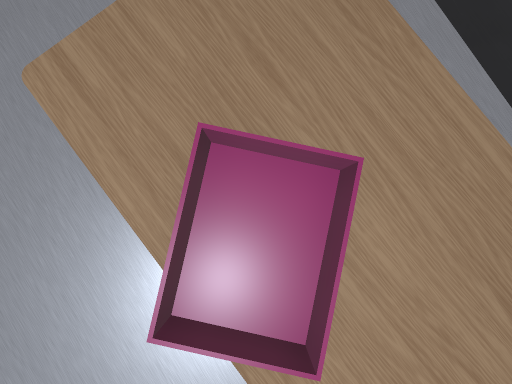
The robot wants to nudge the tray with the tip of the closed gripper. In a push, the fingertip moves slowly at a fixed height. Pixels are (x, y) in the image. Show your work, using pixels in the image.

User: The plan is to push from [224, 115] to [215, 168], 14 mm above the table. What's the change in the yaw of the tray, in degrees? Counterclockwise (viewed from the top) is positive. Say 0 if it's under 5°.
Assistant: Center of mass: [257, 243]
Looking along the push, its line passes 51 mm right of the center of mass.
Pushing on the right turns it counterclockwise.
Answer: 9
